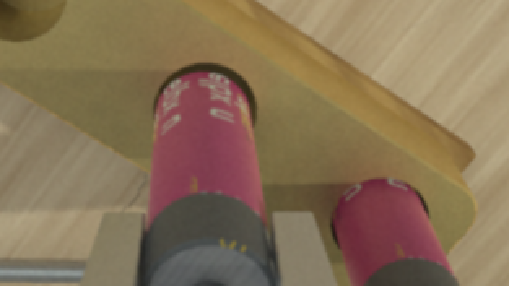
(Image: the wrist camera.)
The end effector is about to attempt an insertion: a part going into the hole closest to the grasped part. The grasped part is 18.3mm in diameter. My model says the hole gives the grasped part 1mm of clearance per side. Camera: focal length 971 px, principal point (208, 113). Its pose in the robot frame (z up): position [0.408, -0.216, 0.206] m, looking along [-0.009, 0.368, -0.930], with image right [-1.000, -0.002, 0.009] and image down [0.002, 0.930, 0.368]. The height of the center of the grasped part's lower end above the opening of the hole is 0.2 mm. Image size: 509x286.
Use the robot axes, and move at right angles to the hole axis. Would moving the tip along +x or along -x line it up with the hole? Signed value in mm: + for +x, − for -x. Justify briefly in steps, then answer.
Move right ≈ 0.5 mm, along [-1.00, -0.01, 0.00]
Move to the far side ≈ -0.7 mm, along [-0.01, 1.00, 0.00]
x: 0.5 × -1.0 + -0.7 × -0.01 = -0.5 mm
Answer: -0.5

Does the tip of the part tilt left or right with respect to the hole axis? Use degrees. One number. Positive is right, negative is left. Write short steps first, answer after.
Tip at (202, 115)
50 mm back along its center line: (207, 243)
If it were straight, that would be at (204, 241)
The difference has a component of 3.2 px right
At about 6.81 px/mm, that's 3.2 / 6.81 = 0.5 mm
Its rear end leans asin(0.5 / 50) = 1° that way, so its tip points left
Answer: -1

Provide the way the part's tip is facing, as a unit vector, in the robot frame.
[0.01, -0.01, -1.00]

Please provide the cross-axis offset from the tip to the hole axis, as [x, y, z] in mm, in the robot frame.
[-0.5, -0.7, 0.0]

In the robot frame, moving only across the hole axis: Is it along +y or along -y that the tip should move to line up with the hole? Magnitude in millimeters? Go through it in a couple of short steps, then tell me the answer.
Move right ≈ 0.5 mm, along [-1.00, -0.01, 0.00]
Move to the far side ≈ -0.7 mm, along [-0.01, 1.00, 0.00]
y: 0.5 × -0.01 + -0.7 × 1.0 = -0.7 mm
Answer: 0.7 mm -y

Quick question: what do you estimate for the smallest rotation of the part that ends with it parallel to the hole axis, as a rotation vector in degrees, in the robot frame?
[0, 1, 0]

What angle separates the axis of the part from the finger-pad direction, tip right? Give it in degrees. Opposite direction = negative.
-1

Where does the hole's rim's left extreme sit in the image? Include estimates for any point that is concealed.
(153, 112)

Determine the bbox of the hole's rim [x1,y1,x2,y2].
[153, 62, 257, 159]

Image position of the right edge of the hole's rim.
(257, 111)

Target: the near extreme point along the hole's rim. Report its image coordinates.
(204, 62)

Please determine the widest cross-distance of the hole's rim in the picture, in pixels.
104

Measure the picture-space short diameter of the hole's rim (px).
96

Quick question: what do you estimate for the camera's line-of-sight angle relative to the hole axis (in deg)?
21

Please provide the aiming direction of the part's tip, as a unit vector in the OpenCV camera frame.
[-0.02, -0.37, 0.93]

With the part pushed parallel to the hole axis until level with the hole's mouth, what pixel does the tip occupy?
(202, 115)
